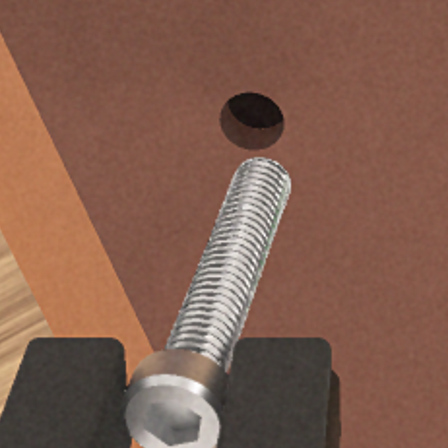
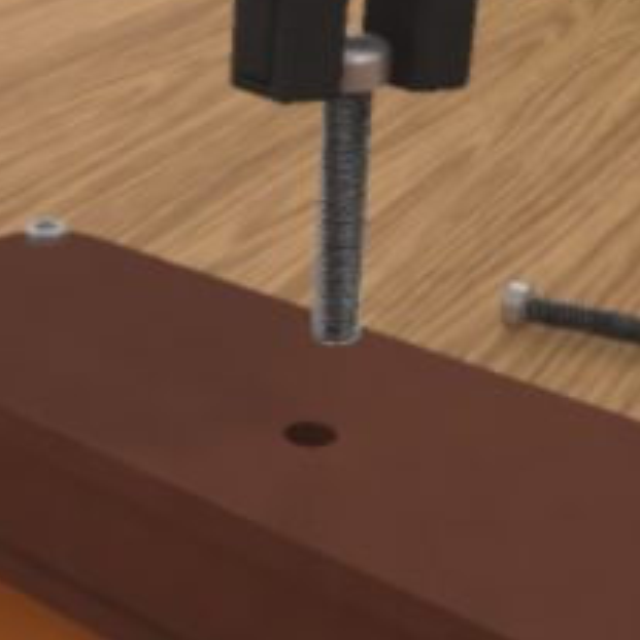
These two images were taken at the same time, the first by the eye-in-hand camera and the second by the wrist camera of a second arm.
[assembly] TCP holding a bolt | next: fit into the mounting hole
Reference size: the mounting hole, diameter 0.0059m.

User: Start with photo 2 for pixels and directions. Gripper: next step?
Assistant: Tilt the bolt's rear end 5° further from the camera, pivoting on its tip. Shift the bolt 2.0 mm to the left and 1.7 mm nearer to the camera. Then push it straight in.
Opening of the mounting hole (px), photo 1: (251, 121)
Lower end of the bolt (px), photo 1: (263, 180)
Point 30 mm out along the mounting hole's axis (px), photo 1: (194, 304)
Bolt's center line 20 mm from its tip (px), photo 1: (209, 323)
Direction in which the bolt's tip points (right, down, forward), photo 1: [0.13, -0.51, 0.85]
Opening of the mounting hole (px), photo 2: (309, 434)
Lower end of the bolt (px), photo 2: (335, 336)
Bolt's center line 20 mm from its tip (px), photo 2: (344, 157)
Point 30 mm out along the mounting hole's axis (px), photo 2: (326, 165)
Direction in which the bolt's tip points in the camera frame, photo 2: [0.05, 0.83, 0.55]
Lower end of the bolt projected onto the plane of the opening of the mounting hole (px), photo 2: (329, 428)
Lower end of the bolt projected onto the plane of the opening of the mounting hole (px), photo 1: (280, 120)

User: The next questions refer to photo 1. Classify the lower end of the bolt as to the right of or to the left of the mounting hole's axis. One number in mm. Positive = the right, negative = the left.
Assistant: 2.4

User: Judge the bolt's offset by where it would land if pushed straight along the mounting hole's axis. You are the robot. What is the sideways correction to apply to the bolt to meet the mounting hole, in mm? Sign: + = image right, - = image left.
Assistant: -2.4 mm
